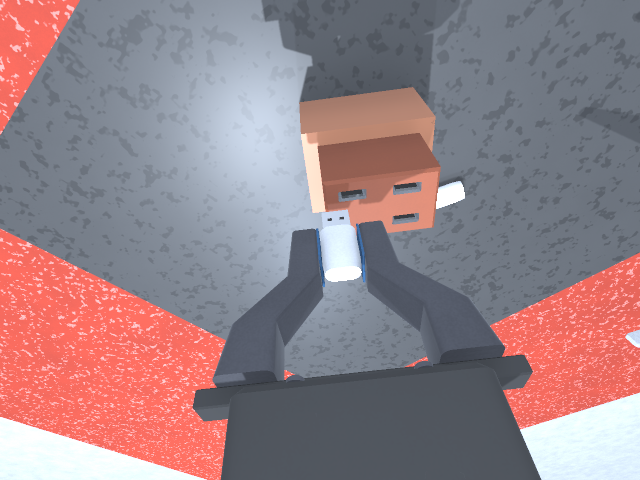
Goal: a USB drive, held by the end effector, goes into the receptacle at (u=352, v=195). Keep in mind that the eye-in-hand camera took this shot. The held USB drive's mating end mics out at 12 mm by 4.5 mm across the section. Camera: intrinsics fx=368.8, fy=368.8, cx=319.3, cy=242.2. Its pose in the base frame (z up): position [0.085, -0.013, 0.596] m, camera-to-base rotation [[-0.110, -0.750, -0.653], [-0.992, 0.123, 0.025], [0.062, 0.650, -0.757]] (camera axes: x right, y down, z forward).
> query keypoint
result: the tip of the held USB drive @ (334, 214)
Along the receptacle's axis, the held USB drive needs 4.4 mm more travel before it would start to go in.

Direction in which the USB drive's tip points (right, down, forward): [-0.06, -0.69, 0.73]
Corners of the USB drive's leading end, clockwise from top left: (321, 212), (347, 209), (348, 216), (322, 220)
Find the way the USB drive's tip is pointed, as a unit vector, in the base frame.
[0.05, -0.01, -1.00]
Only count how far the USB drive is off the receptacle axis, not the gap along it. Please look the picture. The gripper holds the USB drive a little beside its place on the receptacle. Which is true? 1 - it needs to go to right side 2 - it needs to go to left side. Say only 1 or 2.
1
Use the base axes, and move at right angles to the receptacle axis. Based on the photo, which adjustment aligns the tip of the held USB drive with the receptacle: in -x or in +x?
+x
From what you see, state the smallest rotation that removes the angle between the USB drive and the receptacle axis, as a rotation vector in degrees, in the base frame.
[0, 3, 0]
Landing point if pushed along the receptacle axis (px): (334, 209)
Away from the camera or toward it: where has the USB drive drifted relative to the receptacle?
Away from it
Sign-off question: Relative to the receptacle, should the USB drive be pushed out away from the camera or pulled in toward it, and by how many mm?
In toward the camera, 5.4 mm
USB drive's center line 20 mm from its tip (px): (339, 245)
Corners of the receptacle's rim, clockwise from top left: (337, 192), (366, 188), (366, 198), (338, 202)
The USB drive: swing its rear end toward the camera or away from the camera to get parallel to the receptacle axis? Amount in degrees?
3° toward
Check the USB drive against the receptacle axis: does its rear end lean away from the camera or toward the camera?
Away
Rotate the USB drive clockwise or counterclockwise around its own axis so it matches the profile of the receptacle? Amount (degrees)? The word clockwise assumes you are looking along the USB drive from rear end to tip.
0°
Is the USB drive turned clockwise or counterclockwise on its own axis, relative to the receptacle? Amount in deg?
0°
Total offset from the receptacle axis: 10.9 mm
